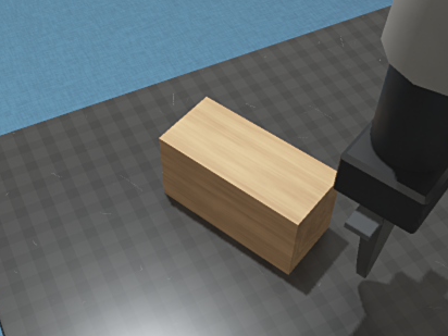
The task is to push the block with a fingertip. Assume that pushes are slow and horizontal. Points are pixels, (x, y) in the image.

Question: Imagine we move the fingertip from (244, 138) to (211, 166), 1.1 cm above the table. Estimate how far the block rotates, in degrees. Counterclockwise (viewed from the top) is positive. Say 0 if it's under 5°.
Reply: 22
